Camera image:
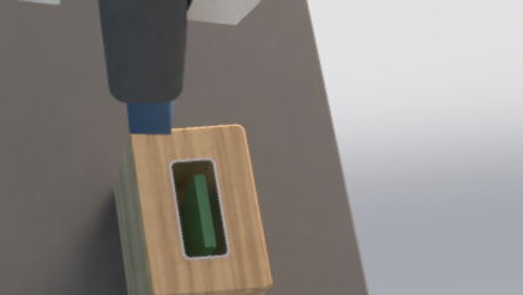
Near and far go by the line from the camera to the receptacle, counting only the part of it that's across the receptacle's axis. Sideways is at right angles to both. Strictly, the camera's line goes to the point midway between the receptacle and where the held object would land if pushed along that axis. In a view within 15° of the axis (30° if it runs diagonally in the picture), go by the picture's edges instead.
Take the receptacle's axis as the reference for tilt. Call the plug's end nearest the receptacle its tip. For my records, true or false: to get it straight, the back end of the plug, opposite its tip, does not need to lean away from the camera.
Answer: False
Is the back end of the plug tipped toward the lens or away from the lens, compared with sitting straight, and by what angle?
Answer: Toward the lens, 4°
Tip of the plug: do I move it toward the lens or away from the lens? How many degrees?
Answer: Toward the lens, 4°
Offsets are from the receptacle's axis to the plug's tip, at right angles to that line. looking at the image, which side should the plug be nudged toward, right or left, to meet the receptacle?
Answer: right
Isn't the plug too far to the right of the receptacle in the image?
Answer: No
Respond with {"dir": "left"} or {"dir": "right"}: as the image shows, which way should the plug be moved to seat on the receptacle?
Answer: {"dir": "right"}
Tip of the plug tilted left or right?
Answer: Right
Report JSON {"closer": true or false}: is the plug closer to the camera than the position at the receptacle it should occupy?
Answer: {"closer": false}
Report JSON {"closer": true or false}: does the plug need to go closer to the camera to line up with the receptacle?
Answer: {"closer": true}
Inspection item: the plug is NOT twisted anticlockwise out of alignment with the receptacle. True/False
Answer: True
